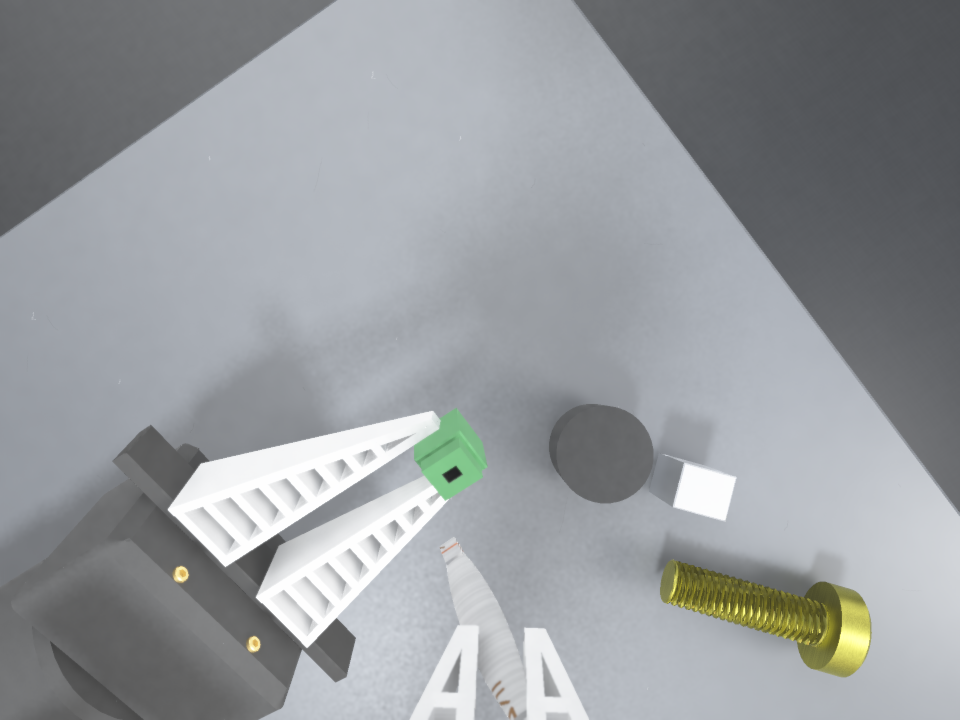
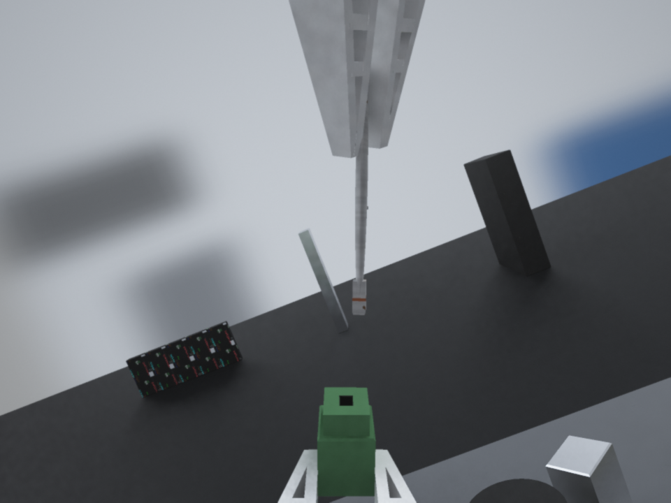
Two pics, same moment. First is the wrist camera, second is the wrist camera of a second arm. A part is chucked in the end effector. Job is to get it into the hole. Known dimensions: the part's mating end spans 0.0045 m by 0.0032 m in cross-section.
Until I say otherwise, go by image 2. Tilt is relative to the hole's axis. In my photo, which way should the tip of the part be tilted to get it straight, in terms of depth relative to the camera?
Away from the camera
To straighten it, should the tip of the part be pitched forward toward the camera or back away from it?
The tip should be pitched back away from the camera.
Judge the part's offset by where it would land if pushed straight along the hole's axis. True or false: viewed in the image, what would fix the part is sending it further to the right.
False
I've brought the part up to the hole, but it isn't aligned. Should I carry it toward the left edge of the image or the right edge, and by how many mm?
The left edge, 3.1 mm
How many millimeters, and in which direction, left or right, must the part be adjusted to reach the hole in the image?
3.1 mm, left
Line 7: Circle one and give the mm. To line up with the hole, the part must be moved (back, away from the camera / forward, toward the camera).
Back, away from the camera, 4.7 mm
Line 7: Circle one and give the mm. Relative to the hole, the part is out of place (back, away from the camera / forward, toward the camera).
Forward, toward the camera, 4.7 mm
